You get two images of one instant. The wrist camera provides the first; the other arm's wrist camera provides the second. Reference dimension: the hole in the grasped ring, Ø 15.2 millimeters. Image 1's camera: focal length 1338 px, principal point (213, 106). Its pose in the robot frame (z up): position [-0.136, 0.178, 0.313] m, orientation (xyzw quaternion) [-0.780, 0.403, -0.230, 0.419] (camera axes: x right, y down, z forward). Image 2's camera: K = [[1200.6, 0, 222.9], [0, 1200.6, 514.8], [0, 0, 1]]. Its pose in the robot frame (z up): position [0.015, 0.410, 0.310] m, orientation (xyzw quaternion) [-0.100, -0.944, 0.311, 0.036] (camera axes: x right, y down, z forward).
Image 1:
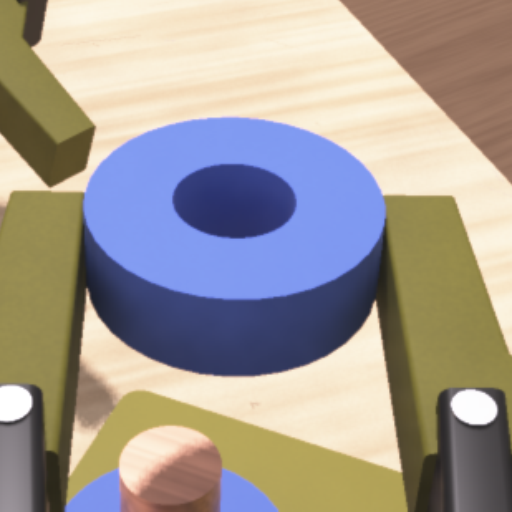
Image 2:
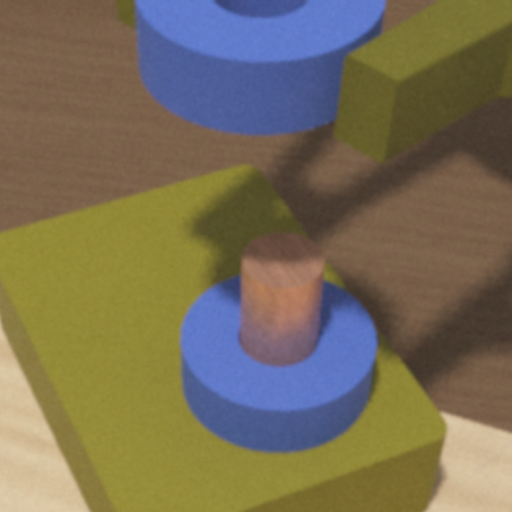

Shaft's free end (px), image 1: (170, 464)
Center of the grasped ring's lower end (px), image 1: (231, 275)
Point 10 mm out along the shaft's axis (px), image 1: (170, 413)
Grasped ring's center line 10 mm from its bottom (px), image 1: (233, 213)
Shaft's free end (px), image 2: (283, 259)
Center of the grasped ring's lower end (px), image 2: (257, 63)
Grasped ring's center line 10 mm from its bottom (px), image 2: (259, 2)
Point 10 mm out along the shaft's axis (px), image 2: (286, 214)
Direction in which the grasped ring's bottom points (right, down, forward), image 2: [-0.01, 0.59, 0.80]
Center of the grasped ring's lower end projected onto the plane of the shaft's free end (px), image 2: (252, 239)
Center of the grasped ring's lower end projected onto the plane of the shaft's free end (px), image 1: (224, 466)

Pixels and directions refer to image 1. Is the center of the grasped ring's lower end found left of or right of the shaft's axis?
Right

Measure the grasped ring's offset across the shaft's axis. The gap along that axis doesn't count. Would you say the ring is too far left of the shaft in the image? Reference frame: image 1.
No

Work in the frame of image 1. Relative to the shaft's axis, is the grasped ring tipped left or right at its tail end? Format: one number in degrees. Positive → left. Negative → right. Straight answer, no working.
0
